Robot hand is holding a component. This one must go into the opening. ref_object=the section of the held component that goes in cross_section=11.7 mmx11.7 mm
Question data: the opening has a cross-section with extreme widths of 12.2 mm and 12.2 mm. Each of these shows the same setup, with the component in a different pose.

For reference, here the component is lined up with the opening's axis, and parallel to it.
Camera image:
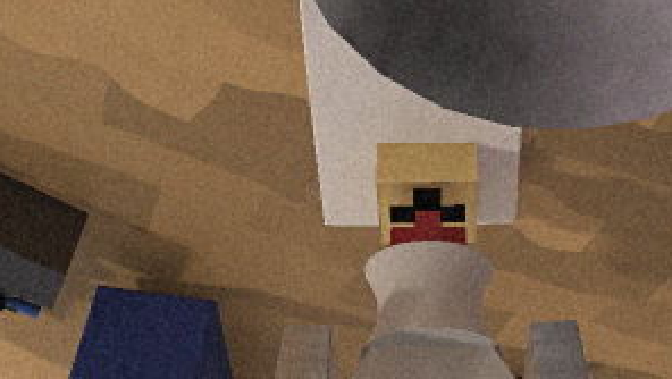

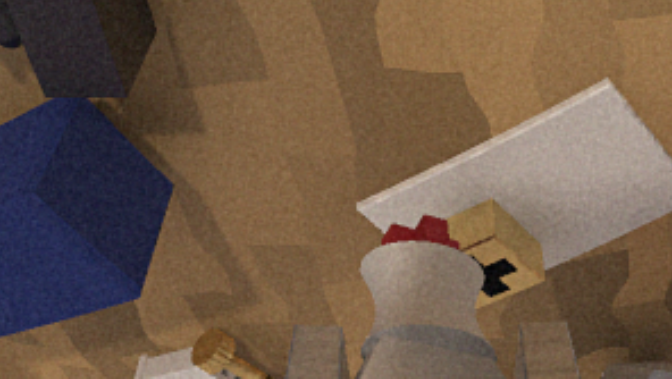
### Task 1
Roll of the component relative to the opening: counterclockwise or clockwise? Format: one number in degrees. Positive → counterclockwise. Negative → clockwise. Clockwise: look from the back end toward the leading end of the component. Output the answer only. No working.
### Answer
29

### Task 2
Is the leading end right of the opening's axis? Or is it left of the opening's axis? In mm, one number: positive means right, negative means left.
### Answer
-9.8
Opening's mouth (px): (481, 277)
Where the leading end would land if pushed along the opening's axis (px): (420, 230)

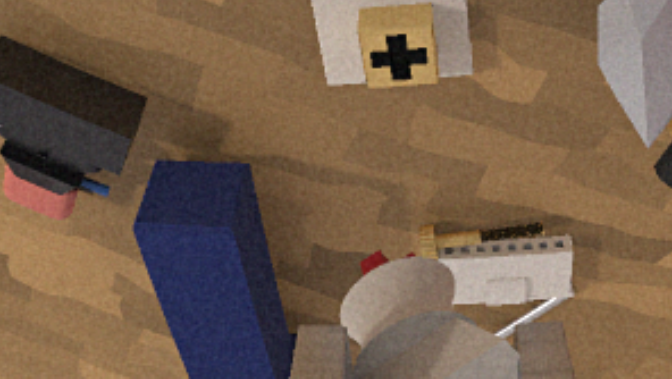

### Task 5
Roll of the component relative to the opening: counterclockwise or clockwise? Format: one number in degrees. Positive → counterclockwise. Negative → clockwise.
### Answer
26

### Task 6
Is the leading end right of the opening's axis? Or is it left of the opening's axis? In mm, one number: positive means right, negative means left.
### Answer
-0.5
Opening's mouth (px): (398, 58)
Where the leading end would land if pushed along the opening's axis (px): (396, 68)

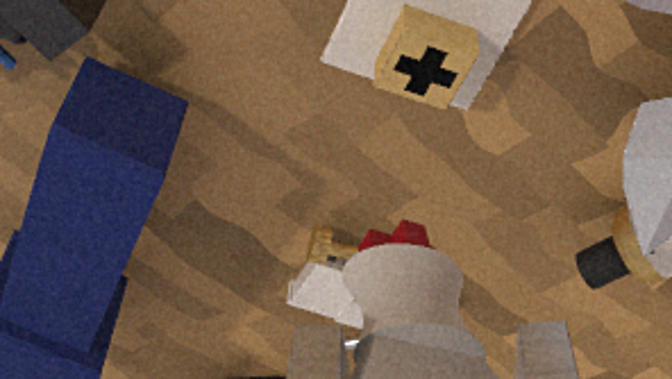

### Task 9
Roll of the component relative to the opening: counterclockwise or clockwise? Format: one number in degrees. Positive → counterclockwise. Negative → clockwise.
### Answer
-6

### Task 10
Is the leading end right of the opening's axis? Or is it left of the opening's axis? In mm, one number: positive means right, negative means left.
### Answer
-5.2
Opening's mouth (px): (425, 71)
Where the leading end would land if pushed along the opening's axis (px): (399, 76)

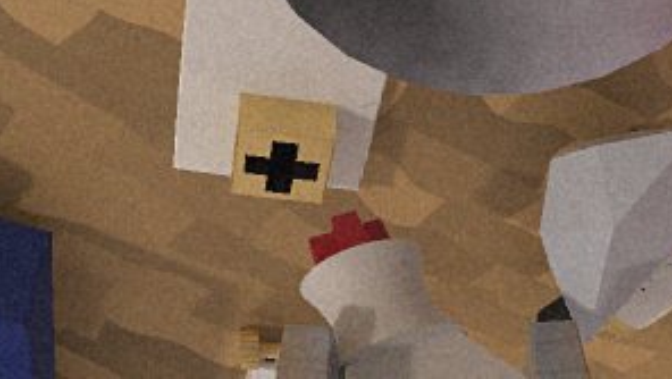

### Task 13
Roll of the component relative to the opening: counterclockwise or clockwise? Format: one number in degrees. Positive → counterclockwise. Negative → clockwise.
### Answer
13

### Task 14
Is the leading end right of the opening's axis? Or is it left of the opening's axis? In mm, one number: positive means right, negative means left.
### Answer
9.8
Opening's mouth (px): (281, 168)
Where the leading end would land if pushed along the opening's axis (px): (341, 175)

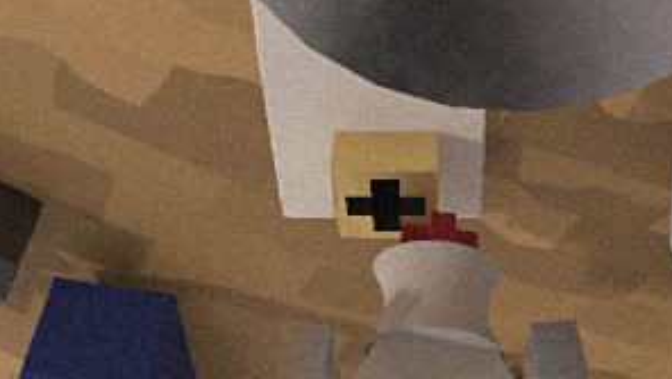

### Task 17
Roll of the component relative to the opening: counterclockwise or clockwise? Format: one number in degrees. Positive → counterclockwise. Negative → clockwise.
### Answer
-9

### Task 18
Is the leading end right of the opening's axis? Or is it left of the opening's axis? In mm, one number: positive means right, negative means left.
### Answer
8.1
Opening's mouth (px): (386, 206)
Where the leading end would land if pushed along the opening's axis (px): (438, 233)

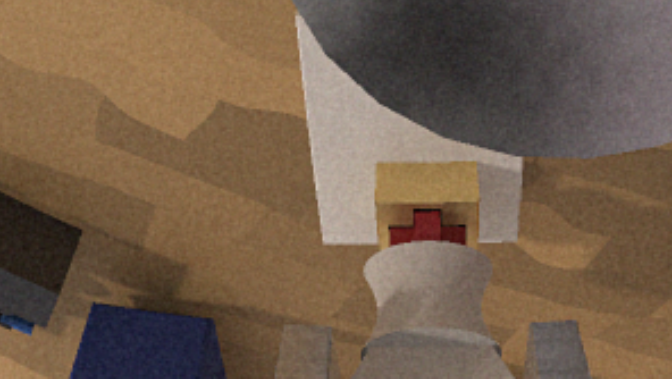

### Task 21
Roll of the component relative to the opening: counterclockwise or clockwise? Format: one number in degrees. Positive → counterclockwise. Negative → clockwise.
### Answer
0

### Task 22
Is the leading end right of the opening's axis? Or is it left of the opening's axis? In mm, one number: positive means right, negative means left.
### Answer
-0.1
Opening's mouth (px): (428, 234)
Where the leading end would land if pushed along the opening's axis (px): (427, 234)

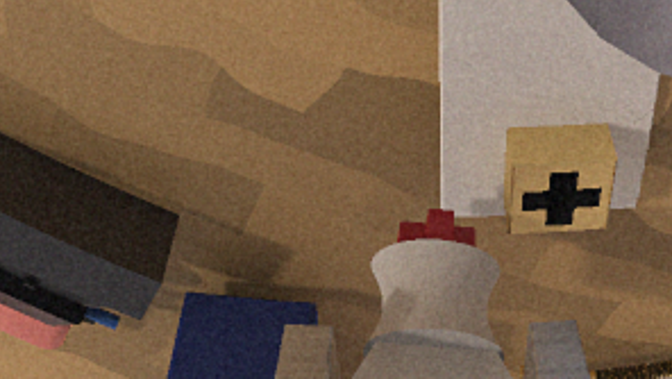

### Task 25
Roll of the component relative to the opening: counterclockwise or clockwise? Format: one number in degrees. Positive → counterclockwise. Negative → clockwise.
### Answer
-7

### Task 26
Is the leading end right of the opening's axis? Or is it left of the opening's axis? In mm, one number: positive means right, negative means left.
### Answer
-19.8
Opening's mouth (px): (561, 199)
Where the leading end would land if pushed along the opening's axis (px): (436, 229)
